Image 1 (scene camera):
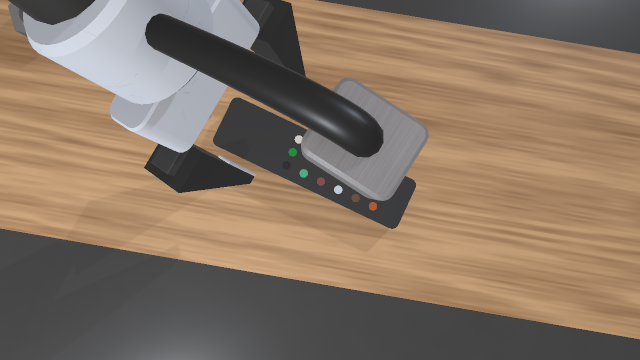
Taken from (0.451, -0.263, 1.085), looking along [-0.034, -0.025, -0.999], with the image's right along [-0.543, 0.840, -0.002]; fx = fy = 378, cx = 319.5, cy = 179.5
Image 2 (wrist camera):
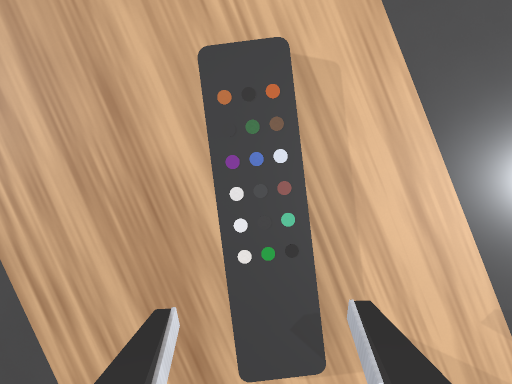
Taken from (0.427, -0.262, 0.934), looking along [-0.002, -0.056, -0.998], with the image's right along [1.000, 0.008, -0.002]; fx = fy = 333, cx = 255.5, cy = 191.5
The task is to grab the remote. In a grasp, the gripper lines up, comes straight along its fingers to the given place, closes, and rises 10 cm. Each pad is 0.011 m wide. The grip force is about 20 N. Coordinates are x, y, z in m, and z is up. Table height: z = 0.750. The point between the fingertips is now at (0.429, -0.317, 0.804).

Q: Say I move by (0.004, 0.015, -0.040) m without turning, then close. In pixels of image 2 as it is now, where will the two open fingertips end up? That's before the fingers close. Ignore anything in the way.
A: (204, 254) and (335, 248)

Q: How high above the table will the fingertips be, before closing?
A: 0.014 m

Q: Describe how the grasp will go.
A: It's held firmly, and lifts cleanly.

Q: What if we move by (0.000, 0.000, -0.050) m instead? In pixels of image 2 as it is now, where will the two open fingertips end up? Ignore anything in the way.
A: (199, 277) and (322, 271)

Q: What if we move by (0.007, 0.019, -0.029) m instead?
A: (205, 251) and (345, 245)

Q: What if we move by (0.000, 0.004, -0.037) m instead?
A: (195, 278) and (328, 272)

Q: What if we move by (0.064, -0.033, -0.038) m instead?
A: (318, 347) and (449, 342)

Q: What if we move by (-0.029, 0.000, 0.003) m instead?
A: (103, 318) and (275, 310)
